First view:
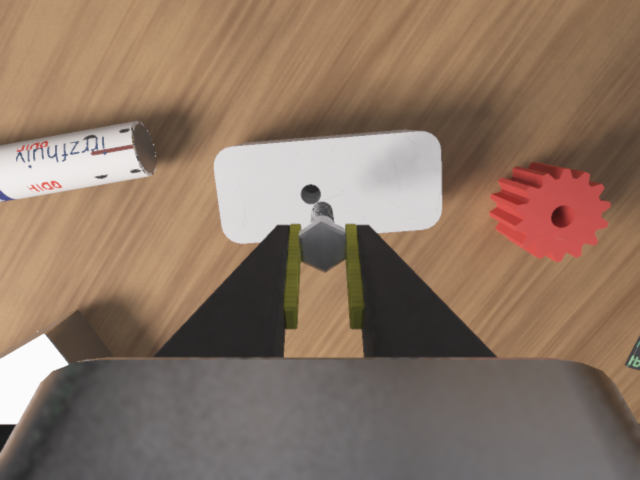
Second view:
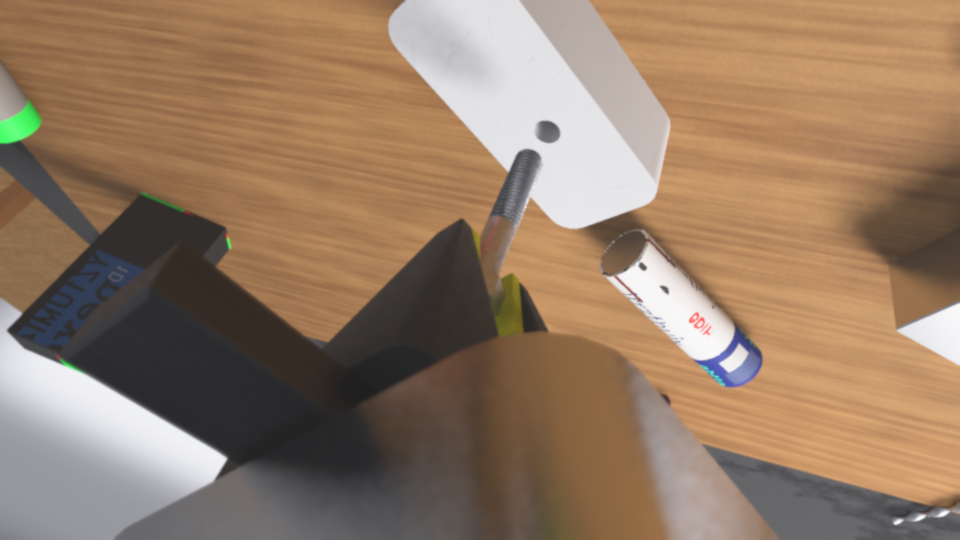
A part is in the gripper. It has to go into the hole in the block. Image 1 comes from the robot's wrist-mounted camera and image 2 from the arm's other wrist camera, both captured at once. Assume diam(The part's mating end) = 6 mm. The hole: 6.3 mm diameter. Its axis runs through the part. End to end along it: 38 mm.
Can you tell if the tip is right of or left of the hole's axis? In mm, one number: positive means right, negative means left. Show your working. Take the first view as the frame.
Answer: Tip at (322, 211), hole at (310, 194)
Gap along the axis ≈ 14.9 mm
Pushed straight in, it lands at (321, 202)
Its miss has a component of 11.1 px right
Scale that way ≈ 3.23 px/mm
Offset = 11.1 / 3.23 = 3.4 mm
=> 3.4

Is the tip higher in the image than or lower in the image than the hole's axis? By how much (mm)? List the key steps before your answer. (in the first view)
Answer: Tip at (322, 211), hole at (310, 194)
Gap along the axis ≈ 14.9 mm
Pushed straight in, it lands at (321, 202)
Its miss has a component of 8.0 px down in the image
Scale that way ≈ 3.2 px/mm
Offset = 8.0 / 3.2 = 2.5 mm
=> 2.5 mm lower

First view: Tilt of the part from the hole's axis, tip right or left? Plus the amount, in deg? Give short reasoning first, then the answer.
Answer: Tip at (322, 211)
30 mm back along its center line: (322, 237)
If it were straight, that would be at (322, 237)
The difference has a component of 0.0 px left
At about 4.61 px/mm, that's 0.0 / 4.61 = 0.0 mm
Its tail end leans asin(0.0 / 30) = 0° that way
=> 0 deg
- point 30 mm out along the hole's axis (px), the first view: (308, 213)
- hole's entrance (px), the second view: (547, 132)
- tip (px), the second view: (529, 159)
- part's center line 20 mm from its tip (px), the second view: (500, 227)
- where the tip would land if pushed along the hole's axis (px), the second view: (547, 116)
